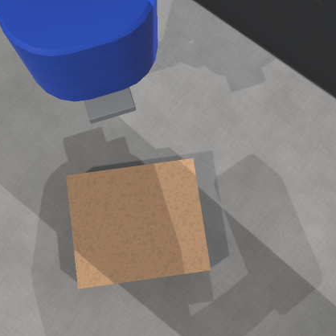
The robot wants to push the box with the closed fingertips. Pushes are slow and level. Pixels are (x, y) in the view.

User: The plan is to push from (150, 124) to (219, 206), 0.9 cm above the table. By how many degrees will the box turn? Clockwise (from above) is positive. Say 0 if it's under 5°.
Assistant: 34
